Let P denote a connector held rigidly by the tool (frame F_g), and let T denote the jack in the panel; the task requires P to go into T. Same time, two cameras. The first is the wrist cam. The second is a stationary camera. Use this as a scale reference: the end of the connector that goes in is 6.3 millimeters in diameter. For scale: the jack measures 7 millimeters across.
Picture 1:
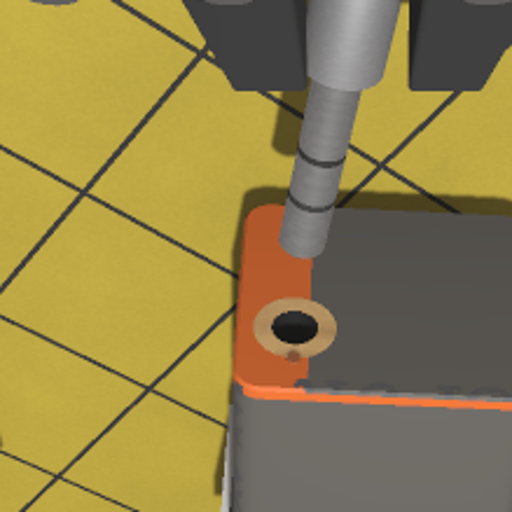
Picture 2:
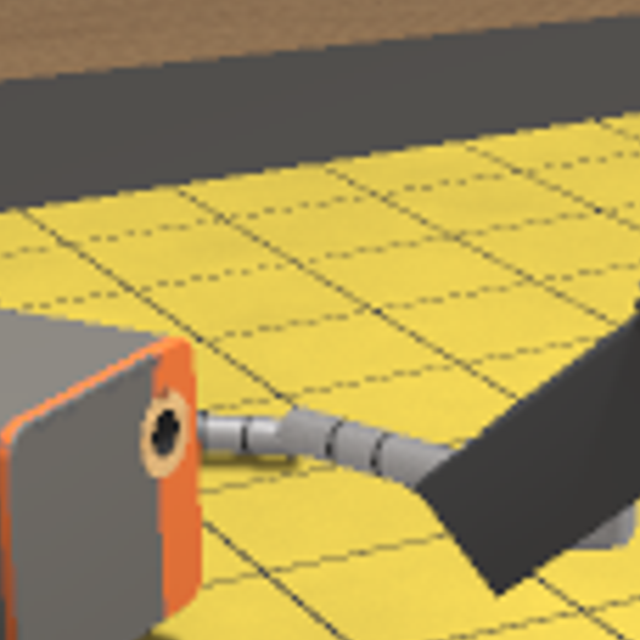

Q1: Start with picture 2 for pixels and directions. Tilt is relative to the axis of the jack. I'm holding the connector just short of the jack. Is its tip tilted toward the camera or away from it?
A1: Away from the camera.
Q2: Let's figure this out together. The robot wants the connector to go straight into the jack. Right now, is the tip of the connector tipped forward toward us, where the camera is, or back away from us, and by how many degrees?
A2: Back away from us, 6.2 degrees.
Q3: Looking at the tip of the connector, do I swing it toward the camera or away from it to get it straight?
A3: Toward
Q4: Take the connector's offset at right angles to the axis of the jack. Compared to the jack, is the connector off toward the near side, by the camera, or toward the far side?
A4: Toward the near side, 2 mm.
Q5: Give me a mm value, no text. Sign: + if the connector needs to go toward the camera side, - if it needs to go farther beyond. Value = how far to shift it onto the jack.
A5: -2
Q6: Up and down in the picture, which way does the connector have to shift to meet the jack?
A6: Down
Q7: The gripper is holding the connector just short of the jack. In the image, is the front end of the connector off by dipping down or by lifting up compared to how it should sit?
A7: up
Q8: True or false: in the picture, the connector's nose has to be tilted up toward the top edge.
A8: False
